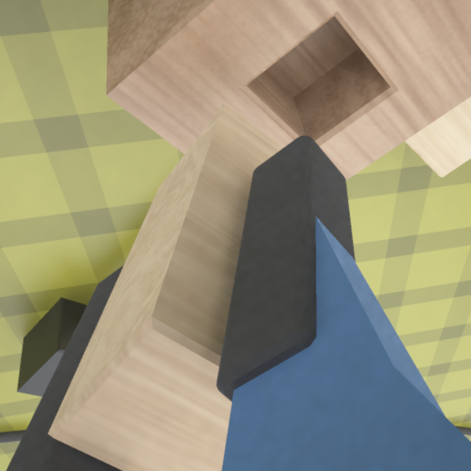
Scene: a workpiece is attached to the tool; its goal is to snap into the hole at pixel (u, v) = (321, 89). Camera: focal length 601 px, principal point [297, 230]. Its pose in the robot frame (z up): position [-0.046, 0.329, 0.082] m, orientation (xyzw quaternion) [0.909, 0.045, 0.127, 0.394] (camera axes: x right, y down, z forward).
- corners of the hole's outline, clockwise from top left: [246, 88], [335, 18], [392, 89], [309, 148]
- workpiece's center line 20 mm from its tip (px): [220, 258]
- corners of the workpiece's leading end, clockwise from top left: [225, 107], [312, 171], [249, 241], [164, 185]
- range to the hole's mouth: 9.7 cm
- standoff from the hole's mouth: 14 mm
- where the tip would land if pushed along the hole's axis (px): [226, 118]
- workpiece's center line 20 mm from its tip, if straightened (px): [259, 290]
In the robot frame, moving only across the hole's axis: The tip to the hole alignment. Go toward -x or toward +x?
+x
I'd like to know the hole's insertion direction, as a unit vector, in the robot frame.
[0.00, 0.00, -1.00]
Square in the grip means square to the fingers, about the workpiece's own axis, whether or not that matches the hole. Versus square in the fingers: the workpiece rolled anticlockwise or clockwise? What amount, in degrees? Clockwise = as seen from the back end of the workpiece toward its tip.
13° anticlockwise
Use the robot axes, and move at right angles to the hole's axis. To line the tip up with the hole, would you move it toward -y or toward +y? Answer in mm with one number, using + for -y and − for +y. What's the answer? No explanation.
-6
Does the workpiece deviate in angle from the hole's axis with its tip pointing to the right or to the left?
right
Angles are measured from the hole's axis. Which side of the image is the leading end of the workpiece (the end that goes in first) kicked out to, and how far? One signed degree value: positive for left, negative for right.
-8°
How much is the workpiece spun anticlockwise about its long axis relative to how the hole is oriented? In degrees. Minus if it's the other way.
13
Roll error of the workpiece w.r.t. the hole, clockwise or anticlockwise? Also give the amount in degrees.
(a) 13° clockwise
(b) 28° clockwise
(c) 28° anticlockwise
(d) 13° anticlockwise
d
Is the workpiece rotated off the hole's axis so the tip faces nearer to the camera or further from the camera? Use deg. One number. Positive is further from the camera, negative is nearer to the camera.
18
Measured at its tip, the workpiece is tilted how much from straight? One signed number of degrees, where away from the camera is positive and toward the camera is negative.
+18°
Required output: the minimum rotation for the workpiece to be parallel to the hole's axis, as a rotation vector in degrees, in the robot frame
[14, 15, 0]
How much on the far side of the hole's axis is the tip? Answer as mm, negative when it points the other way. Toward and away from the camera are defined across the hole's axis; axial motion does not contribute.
0
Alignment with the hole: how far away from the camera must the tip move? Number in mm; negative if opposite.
0
